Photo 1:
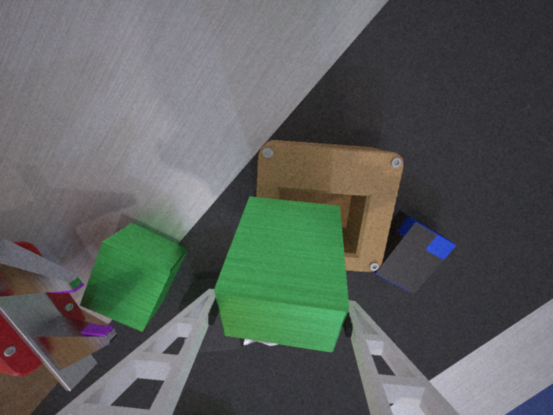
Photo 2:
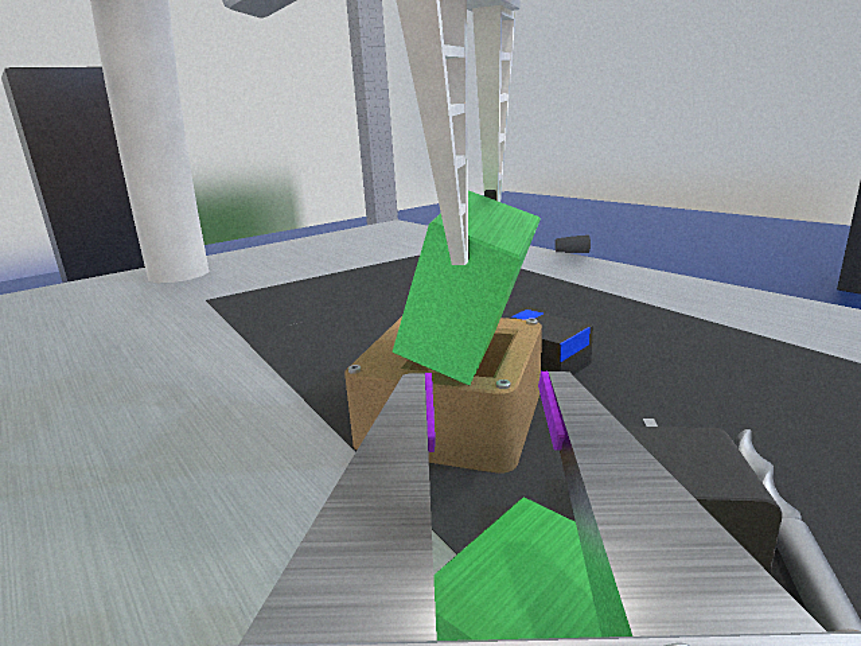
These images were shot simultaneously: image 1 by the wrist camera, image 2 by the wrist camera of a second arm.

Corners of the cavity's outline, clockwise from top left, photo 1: (279, 190), (367, 196), (356, 255), (275, 249)
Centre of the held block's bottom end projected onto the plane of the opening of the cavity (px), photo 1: (291, 218)
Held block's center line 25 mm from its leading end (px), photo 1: (287, 257)
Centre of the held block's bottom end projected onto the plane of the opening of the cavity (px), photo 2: (447, 362)
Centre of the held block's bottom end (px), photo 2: (446, 342)
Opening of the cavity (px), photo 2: (463, 347)

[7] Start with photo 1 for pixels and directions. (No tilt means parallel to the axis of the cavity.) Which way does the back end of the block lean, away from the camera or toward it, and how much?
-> Away from the camera, 18 degrees.

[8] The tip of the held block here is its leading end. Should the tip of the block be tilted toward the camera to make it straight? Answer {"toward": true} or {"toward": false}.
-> {"toward": false}

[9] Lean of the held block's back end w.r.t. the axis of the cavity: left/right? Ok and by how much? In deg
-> Left, 12 degrees
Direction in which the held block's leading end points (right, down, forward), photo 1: [0.14, -0.62, 0.78]
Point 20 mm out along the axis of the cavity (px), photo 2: (462, 308)
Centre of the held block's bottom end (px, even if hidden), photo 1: (292, 223)
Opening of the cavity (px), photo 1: (319, 223)
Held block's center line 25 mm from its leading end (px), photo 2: (463, 295)
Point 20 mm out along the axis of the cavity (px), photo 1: (325, 237)

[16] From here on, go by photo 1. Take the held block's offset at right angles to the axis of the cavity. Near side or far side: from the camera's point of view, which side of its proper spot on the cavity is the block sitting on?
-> Near side

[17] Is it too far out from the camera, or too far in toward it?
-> Too far in toward the camera, 8.3 mm.

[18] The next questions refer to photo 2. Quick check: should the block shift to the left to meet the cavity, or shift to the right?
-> It should shift to the right.

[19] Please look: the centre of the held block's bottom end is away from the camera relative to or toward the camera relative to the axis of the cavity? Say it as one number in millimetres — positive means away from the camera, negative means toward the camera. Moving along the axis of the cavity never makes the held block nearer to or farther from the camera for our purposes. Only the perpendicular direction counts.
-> -16.4

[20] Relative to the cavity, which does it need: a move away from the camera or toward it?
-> away
